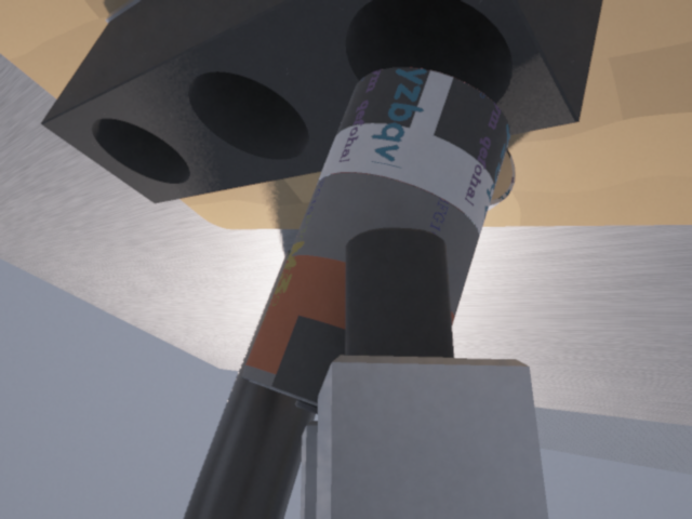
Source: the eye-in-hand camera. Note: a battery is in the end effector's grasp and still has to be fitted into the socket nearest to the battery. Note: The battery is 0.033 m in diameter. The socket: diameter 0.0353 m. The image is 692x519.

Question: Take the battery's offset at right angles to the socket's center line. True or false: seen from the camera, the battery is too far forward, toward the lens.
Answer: False

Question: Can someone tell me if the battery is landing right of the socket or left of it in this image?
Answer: It's landing right of it.

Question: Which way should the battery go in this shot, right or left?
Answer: It should go left.

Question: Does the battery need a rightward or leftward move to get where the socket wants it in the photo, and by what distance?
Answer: Leftward, 4.4 mm

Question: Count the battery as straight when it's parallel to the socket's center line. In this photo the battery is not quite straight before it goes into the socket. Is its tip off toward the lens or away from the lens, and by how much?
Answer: Toward the lens, 8.7°
